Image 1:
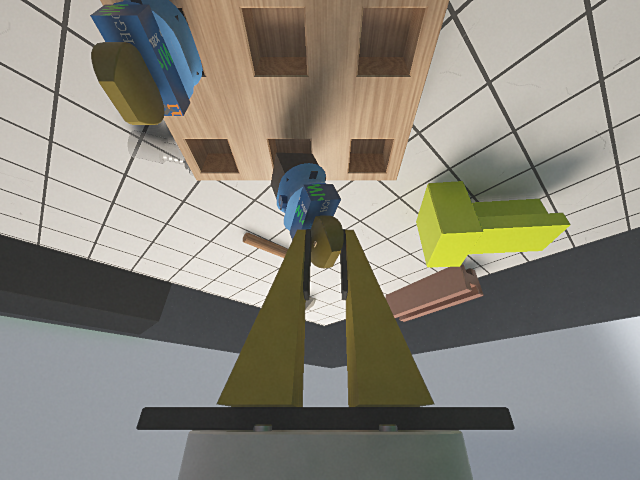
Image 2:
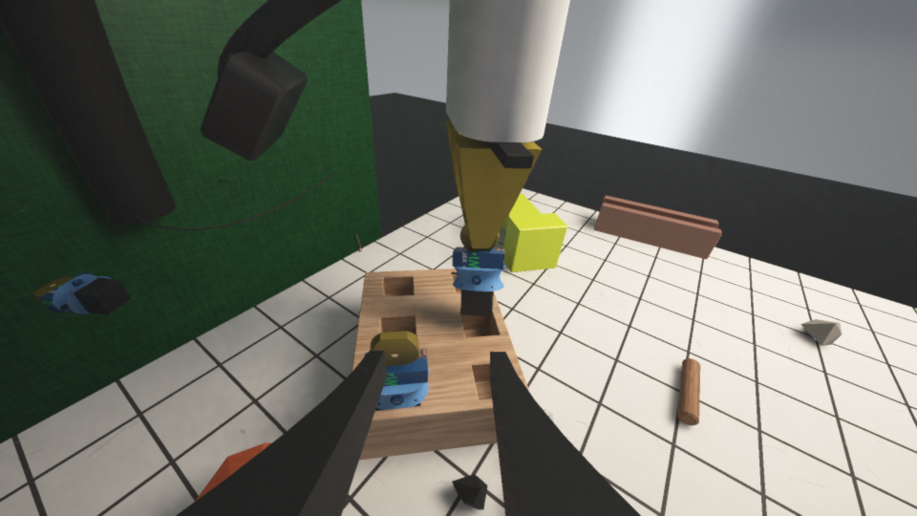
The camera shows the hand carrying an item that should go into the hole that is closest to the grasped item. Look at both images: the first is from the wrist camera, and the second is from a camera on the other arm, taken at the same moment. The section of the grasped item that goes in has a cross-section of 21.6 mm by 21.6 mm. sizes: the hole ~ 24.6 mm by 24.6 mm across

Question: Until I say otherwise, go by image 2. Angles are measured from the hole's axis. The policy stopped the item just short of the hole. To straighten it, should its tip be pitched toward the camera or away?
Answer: Its tip should be pitched away from the camera.
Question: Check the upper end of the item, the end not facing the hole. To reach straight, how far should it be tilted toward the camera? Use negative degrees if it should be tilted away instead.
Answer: 20°
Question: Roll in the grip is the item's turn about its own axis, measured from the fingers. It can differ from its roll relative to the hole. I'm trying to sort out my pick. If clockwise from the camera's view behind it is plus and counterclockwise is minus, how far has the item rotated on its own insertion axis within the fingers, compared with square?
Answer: 18°
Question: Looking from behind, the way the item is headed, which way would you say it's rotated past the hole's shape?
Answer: Clockwise.
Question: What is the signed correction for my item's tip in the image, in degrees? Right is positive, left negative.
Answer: -5°
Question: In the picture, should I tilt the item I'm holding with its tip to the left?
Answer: Yes
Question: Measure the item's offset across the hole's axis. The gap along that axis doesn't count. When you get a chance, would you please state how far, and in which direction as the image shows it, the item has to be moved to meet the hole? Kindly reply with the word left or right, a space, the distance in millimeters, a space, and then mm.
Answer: right 2.4 mm
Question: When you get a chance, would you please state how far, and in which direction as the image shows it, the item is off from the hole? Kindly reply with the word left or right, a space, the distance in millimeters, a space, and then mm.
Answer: left 2.4 mm
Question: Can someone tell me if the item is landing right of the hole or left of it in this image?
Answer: It's landing left of it.
